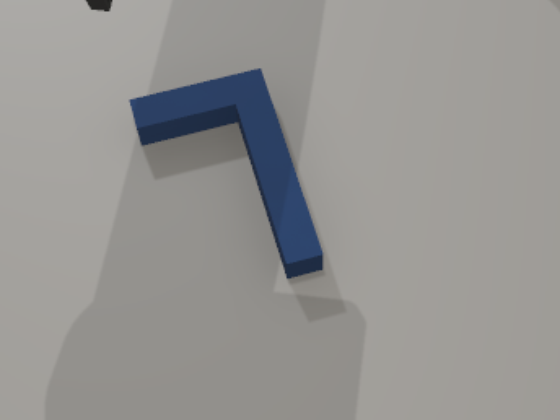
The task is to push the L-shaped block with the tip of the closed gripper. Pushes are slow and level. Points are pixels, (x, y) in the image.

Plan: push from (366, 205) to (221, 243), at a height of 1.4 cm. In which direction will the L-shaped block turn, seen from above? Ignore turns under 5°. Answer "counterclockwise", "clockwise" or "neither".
clockwise
